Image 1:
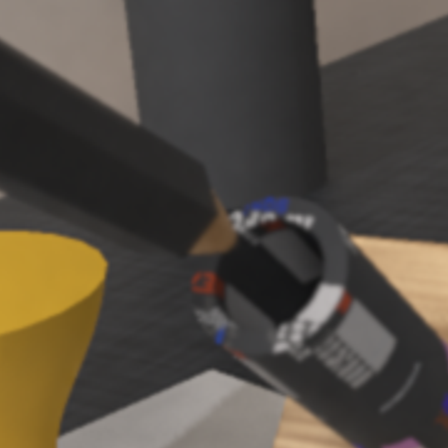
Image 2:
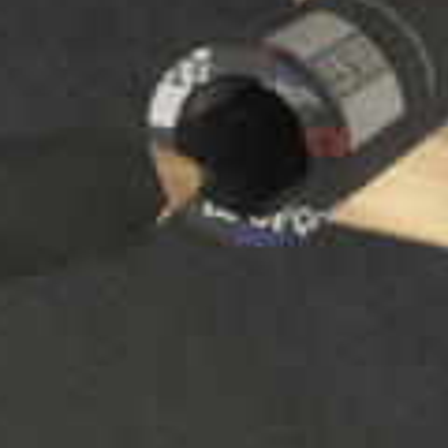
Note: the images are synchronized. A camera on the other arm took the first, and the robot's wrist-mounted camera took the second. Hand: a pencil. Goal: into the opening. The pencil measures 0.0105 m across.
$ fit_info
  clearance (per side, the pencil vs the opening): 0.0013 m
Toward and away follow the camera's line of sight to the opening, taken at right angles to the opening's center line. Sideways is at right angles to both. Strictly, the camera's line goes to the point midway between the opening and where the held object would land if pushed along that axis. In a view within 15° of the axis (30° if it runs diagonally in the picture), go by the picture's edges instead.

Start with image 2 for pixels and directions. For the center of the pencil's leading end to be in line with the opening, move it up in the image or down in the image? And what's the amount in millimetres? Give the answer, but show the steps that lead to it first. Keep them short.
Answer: Leading end at x=205, y=172, opening at x=240, y=146
Gap along the axis ≈ 7.5 mm
Pushed straight in, it lands at x=242, y=149
Its miss has a component of 2.5 px down in the image
Scale that way ≈ 10.76 px/mm
Offset = 2.5 / 10.76 = 0.2 mm
So: 0.2 mm up
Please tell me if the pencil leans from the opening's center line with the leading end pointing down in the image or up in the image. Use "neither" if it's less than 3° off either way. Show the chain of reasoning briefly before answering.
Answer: Leading end at x=205, y=172
20 mm back along its center line: x=82, y=194
If it were straight, that would be at x=94, y=243
The difference has a component of 43.8 px up in the image
At about 12.28 px/mm, that's 43.8 / 12.28 = 3.6 mm
Its rear end leans asin(3.6 / 20) = 10° that way, so its leading end points down in the image
So: Down
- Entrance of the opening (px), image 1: x=268, y=274
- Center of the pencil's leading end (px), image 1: x=237, y=244
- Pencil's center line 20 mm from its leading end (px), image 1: x=147, y=196
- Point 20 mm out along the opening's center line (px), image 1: x=183, y=195
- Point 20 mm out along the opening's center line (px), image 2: x=136, y=211
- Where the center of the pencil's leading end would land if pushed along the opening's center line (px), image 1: x=267, y=271
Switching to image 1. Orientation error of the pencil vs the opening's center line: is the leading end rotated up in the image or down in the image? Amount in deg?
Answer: 7° up
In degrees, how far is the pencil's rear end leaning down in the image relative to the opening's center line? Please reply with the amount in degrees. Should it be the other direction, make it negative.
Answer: 7
